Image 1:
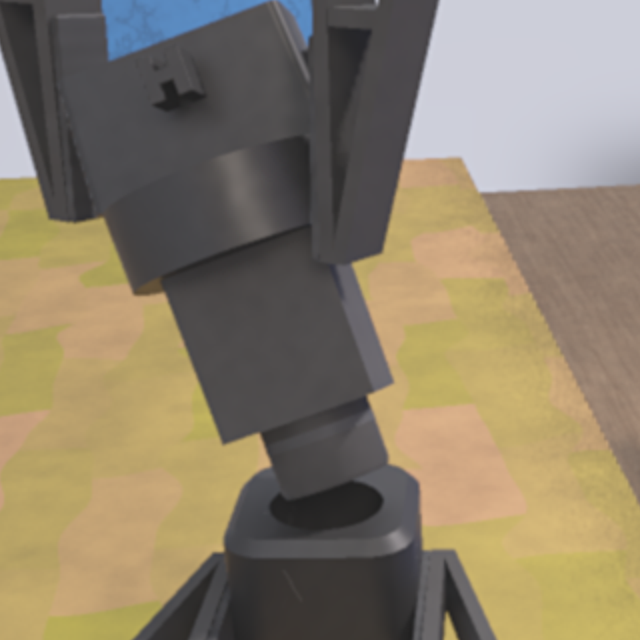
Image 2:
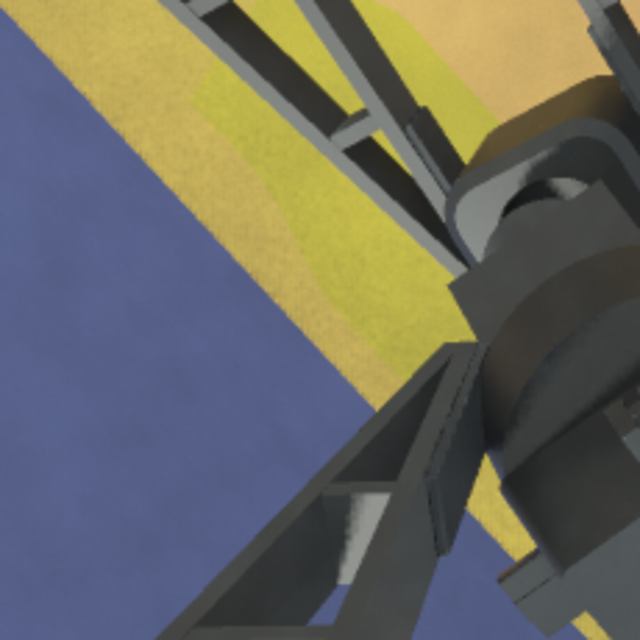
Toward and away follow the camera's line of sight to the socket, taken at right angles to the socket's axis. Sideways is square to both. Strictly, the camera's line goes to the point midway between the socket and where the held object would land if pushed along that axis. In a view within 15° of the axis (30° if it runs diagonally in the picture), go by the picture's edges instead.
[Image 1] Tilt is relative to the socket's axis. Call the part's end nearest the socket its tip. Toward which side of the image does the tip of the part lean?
Right

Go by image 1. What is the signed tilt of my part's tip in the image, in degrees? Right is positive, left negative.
16°

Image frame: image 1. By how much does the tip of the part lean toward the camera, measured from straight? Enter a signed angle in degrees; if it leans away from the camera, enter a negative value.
22°

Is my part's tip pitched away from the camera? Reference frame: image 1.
No.

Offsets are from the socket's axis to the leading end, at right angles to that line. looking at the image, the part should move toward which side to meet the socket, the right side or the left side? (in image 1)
the left side
